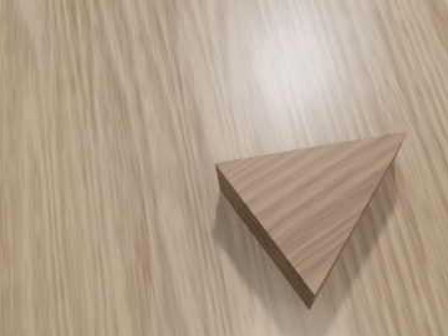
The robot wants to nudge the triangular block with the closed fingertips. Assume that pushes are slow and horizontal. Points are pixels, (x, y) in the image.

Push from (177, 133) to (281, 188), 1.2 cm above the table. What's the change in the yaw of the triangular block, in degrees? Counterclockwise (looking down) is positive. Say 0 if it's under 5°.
21
